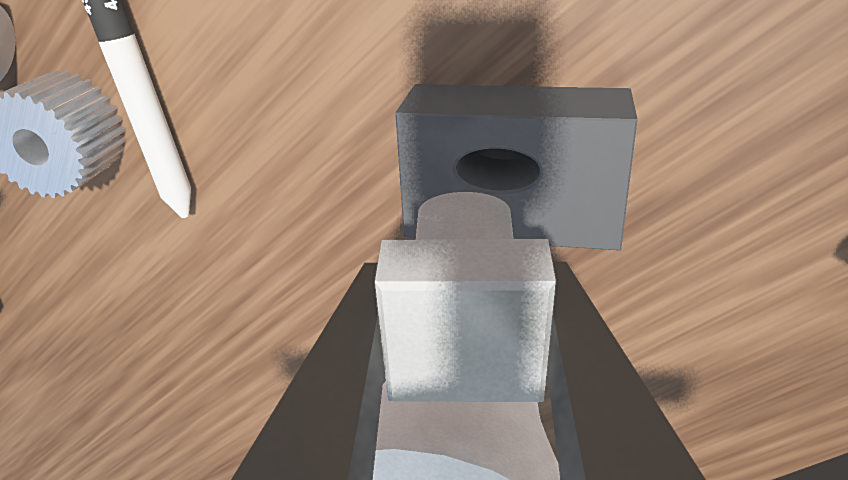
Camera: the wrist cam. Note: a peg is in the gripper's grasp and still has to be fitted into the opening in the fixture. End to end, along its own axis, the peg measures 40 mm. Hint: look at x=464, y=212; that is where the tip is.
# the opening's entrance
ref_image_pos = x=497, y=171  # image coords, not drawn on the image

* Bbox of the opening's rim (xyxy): [456, 149, 539, 191]
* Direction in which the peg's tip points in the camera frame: [0.04, -0.59, 0.81]
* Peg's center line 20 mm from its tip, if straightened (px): x=448, y=262
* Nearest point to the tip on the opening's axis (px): x=486, y=213
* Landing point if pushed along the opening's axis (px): x=477, y=170

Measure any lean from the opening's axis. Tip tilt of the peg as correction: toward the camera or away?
As correction, the tip should be tilted 4° away from the camera.

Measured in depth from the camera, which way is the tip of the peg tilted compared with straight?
Toward the camera

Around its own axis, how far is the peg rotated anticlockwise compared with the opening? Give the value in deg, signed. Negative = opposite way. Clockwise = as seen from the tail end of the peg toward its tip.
-1

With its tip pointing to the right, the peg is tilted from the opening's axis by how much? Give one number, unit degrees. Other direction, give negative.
-10

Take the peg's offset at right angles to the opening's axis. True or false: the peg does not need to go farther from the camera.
True

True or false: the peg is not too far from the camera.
False
